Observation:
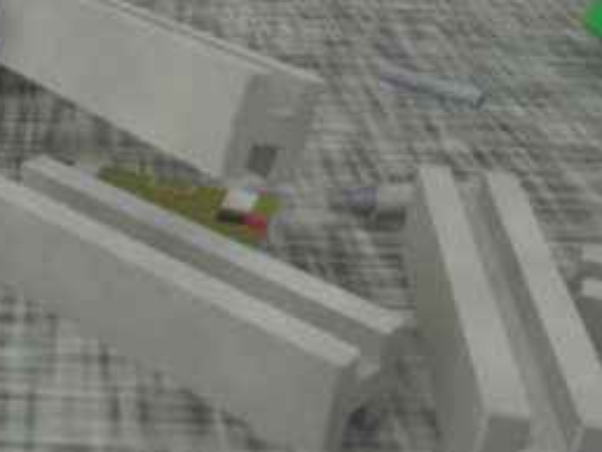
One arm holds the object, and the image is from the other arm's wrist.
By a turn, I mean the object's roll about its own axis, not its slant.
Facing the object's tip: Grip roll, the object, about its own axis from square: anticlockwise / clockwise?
clockwise
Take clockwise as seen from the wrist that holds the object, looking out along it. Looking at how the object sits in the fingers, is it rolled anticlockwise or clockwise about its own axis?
anticlockwise
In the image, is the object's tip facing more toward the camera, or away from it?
toward
